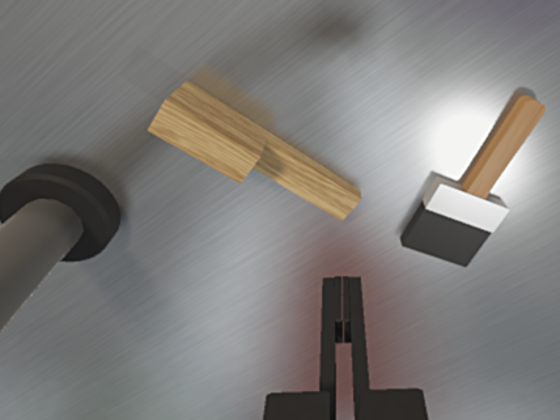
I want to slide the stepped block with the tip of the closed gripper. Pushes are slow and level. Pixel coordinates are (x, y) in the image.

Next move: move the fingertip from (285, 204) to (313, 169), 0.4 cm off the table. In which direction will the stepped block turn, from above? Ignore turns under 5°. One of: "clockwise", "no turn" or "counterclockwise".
counterclockwise
